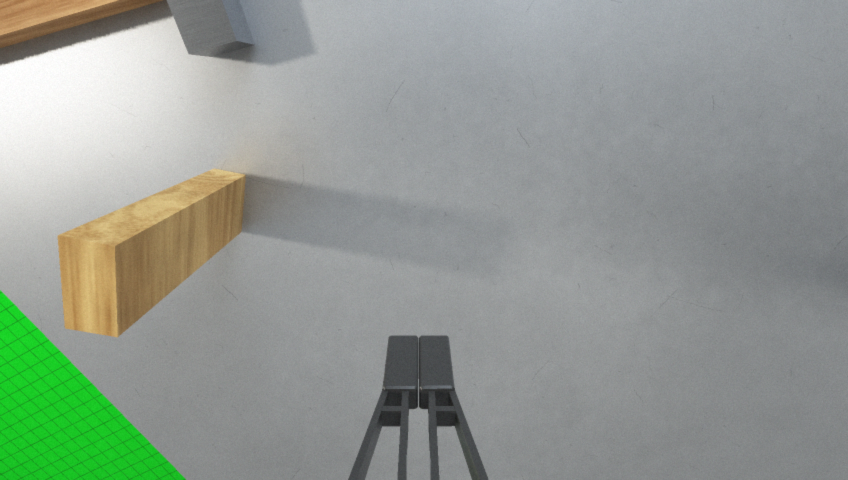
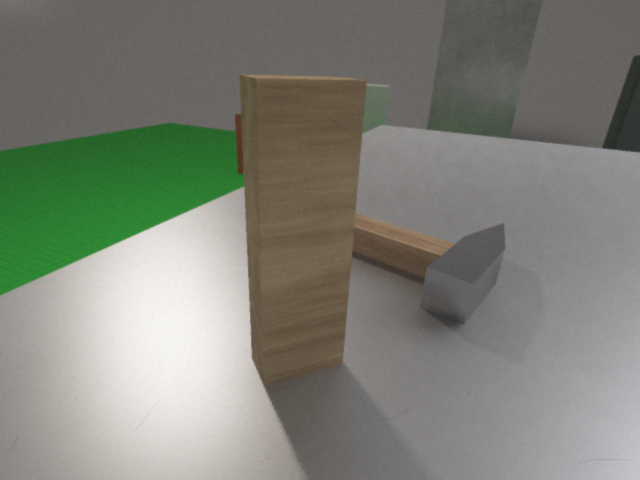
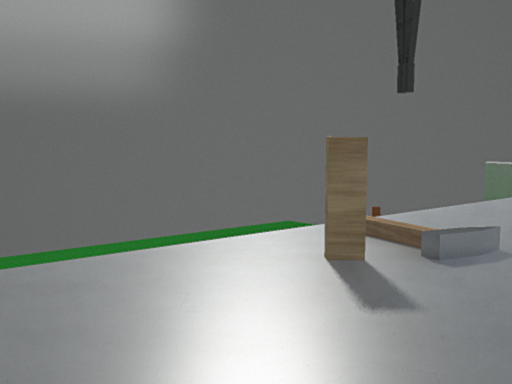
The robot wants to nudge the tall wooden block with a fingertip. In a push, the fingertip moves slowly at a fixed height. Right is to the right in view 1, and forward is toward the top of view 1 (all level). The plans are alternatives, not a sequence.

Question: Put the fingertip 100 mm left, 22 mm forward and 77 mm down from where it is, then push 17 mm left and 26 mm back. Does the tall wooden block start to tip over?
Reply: Yes.

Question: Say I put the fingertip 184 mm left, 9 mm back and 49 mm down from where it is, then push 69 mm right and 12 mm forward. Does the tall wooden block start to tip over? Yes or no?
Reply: Yes

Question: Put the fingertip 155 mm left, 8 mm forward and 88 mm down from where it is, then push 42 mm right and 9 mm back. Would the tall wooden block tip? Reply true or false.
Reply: true

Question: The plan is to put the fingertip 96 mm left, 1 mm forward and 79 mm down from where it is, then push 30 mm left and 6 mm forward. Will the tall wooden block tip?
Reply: Yes.

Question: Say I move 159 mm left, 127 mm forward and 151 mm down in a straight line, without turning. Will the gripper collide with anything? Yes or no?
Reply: Yes
